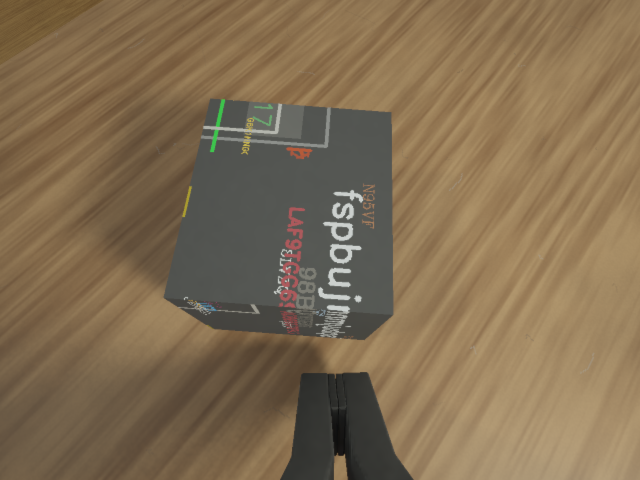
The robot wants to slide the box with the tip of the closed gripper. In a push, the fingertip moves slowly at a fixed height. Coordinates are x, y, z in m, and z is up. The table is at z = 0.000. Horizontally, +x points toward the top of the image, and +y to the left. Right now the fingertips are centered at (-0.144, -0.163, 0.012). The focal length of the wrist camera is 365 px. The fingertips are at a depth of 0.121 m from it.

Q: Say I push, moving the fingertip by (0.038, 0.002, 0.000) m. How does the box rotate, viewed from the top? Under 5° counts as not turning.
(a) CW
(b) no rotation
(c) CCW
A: c
